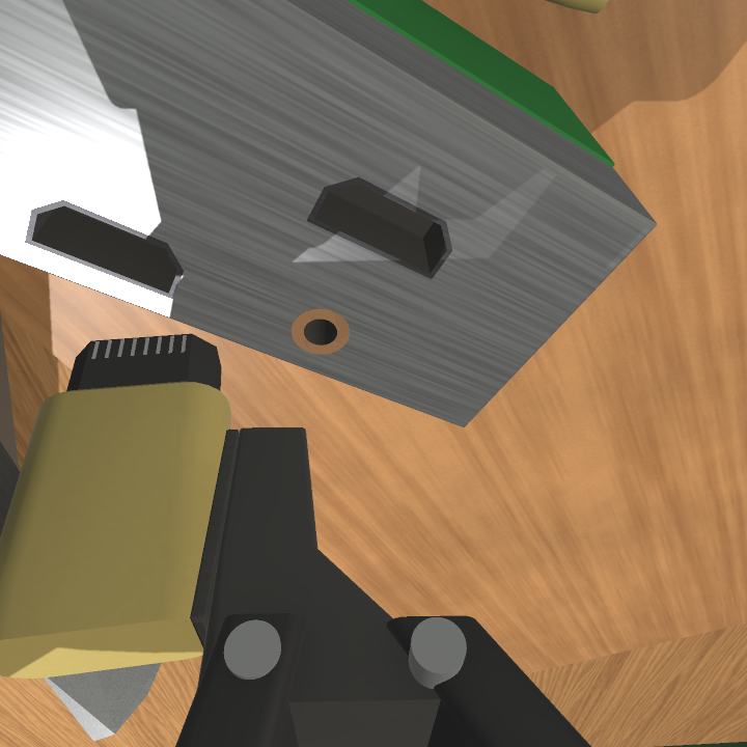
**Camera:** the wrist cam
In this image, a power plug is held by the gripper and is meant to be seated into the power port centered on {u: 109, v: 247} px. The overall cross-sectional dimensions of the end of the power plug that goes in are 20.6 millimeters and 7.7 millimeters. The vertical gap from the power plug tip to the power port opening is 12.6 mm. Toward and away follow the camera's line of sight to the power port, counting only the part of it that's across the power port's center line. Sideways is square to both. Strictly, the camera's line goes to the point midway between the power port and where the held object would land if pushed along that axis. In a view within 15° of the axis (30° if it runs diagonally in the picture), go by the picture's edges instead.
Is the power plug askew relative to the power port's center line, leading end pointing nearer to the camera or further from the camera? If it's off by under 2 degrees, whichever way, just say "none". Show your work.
Leading end at [148, 354]
30 mm back along its center line: [119, 534]
If it were straight, that would be at [88, 524]
The difference has a component of 3.3 px further from the camera
At about 4.9 px/mm, that's 3.3 / 4.9 = 0.7 mm
Its back end leans asin(0.7 / 30) = 1° that way, so its leading end points nearer to the camera
=> none

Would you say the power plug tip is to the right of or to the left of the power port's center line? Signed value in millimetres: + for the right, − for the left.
11.1

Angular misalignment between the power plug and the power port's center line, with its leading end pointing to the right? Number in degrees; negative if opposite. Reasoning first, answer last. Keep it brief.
Leading end at [148, 354]
30 mm back along its center line: [119, 534]
If it were straight, that would be at [88, 524]
The difference has a component of 33.8 px to the right
At about 9.01 px/mm, that's 33.8 / 9.01 = 3.8 mm
Its back end leans asin(3.8 / 30) = 7° that way, so its leading end points to the left
=> -7

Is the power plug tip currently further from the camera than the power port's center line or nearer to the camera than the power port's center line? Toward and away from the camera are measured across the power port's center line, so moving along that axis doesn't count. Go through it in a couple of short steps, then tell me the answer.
Leading end at [148, 354], power port at [109, 247]
Gap along the axis ≈ 12.6 mm
Pushed straight in, it lands at [166, 305]
Its miss has a component of 30.2 px further from the camera
Scale that way ≈ 4.94 px/mm
Offset = 30.2 / 4.94 = 6.1 mm
=> Further

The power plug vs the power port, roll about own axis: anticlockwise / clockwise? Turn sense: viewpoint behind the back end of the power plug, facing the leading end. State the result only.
Anticlockwise

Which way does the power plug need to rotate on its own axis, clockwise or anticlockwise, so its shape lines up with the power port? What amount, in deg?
28 degrees clockwise
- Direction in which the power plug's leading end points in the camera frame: [-0.14, -0.73, 0.67]
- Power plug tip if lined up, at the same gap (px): [83, 295]
